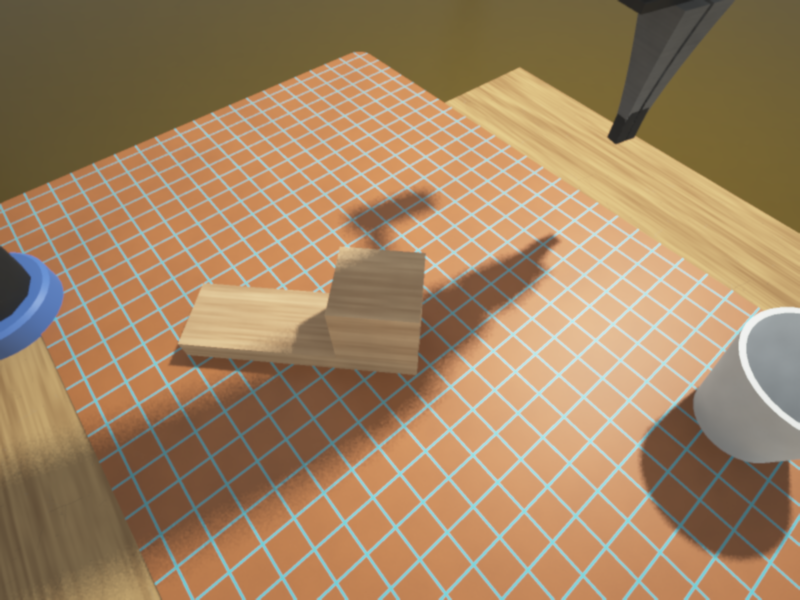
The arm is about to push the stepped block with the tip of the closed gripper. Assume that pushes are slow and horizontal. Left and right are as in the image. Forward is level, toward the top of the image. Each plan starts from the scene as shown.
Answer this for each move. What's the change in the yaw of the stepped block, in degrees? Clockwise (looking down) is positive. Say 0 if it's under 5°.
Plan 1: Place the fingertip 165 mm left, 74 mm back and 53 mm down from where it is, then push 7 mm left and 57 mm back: 24
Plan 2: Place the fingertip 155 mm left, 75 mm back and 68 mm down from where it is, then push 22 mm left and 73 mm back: 36
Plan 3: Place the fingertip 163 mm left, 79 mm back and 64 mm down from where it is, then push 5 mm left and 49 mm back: 23
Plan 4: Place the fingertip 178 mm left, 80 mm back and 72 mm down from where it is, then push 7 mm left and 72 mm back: 38
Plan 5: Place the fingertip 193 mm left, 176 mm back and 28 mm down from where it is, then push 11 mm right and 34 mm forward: -14
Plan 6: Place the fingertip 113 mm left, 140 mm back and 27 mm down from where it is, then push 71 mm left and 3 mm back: 11
